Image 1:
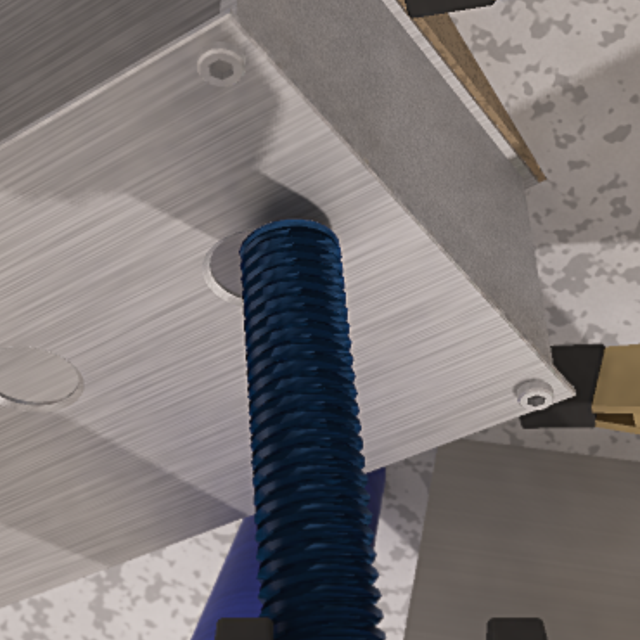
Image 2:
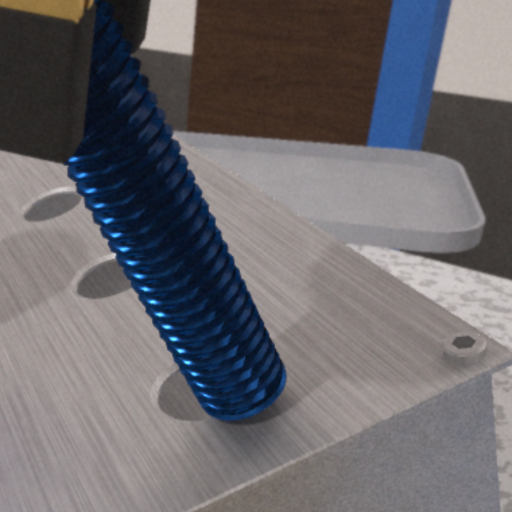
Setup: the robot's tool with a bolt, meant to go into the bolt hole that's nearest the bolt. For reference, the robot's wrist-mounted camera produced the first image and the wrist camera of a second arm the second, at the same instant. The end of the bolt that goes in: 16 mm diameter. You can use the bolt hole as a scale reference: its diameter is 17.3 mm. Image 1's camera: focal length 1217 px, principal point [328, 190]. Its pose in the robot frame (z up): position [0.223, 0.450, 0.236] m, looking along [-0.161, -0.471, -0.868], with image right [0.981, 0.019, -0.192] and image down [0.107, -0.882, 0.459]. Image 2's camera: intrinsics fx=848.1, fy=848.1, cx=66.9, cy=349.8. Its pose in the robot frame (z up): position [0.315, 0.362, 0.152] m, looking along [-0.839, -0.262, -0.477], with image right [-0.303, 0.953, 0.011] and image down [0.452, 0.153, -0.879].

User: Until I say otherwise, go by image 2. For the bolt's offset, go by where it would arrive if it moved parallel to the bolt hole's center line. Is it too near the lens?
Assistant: Yes
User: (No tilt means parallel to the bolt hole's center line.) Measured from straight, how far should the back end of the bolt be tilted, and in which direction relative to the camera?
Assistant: 2°, away from the camera
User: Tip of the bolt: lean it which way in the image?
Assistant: Left
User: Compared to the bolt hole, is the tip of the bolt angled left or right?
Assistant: Right.
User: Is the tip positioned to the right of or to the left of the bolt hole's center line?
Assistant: right
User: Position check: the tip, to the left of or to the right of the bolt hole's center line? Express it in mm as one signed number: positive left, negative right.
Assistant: -7
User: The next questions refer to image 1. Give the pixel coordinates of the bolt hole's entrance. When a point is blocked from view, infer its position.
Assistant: [262, 271]
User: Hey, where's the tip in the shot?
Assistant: [290, 246]
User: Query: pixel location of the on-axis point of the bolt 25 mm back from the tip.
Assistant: [302, 390]
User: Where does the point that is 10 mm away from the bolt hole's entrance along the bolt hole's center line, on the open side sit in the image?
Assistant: [260, 319]
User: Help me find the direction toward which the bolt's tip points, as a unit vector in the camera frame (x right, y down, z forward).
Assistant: [-0.09, -0.79, 0.60]
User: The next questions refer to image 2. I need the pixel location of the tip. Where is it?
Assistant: [243, 388]
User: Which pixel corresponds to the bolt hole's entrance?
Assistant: [202, 385]
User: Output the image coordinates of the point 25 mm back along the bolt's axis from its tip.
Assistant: [185, 278]
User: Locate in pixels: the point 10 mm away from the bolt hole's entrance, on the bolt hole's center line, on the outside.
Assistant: [189, 341]
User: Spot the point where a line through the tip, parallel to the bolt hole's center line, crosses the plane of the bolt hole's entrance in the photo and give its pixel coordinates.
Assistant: [246, 399]
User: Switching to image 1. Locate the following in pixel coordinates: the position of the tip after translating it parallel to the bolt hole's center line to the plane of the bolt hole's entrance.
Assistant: [290, 234]
